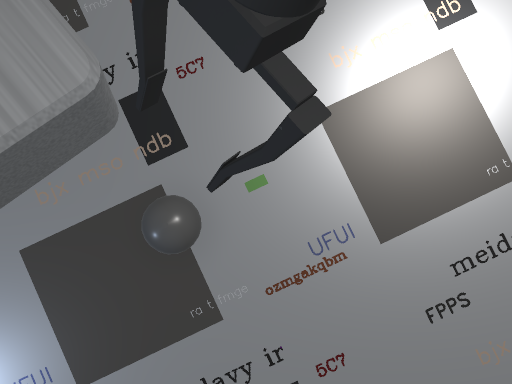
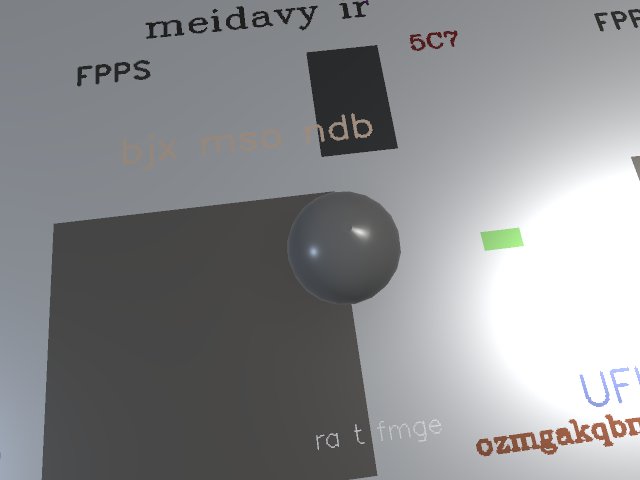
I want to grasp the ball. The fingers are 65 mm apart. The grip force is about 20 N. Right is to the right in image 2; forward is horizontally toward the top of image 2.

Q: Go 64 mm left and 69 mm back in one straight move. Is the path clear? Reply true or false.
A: true
